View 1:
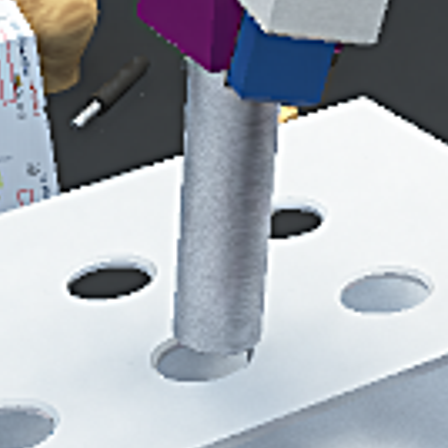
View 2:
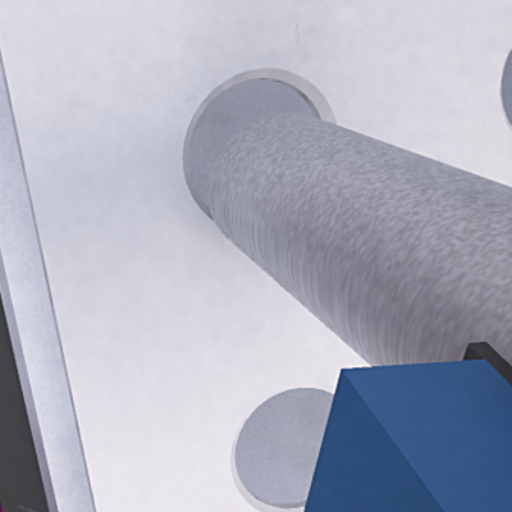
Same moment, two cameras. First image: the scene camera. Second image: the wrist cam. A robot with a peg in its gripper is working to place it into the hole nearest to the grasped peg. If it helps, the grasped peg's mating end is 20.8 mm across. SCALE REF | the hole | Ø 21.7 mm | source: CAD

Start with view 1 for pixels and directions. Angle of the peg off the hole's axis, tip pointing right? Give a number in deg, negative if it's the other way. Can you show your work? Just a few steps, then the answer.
Tip at (216, 336)
50 mm back along its center line: (230, 144)
If it were straight, that would be at (192, 143)
The difference has a component of 37.8 px right
At about 4.49 px/mm, that's 37.8 / 4.49 = 8.4 mm
Its back end leans asin(8.4 / 50) = 10° that way, so its tip points left
Answer: -10

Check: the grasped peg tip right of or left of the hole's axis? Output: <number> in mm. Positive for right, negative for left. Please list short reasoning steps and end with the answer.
Tip at (216, 336), hole at (201, 355)
Gap along the axis ≈ 3.5 mm
Pushed straight in, it lands at (218, 349)
Its miss has a component of 17.3 px right
Scale that way ≈ 4.29 px/mm
Offset = 17.3 / 4.29 = 4.0 mm
Answer: 4.0

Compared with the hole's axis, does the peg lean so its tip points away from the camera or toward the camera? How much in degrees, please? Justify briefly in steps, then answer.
If it were straight, the peg would be seen about 61° from end-on
It's seen about 60° from end-on
Its back end leans 61 - 60 = 1° toward the camera, so its tip points away from the camera
Answer: Away, 1°
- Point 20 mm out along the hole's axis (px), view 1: (191, 280)
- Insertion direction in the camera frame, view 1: [0.10, 0.89, 0.45]
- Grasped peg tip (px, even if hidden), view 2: (275, 183)
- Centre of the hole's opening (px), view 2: (261, 152)
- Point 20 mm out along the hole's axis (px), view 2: (333, 158)
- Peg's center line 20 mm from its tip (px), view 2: (338, 220)
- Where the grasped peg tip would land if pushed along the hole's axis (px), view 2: (264, 181)

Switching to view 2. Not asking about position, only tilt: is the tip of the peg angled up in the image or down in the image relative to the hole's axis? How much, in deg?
Up, 10°

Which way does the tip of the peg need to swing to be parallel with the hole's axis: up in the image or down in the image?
Down
